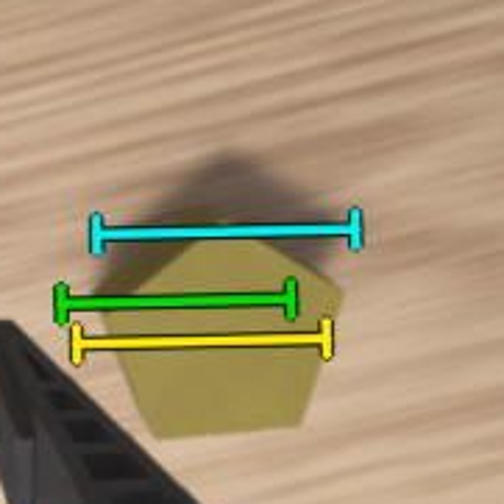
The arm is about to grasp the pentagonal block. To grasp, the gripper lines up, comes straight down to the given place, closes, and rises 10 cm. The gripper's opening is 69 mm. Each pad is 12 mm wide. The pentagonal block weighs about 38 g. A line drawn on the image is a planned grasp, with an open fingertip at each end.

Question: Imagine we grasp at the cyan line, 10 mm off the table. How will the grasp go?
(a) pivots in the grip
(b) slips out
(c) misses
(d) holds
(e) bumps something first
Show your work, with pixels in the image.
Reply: Open fingertips: (96, 234) and (355, 229)
Way in: clear.
The fingers overlap it by 6 mm from their tips.
They meet a corner or a slope.
That's too steep for friction to hold.
Answer: b
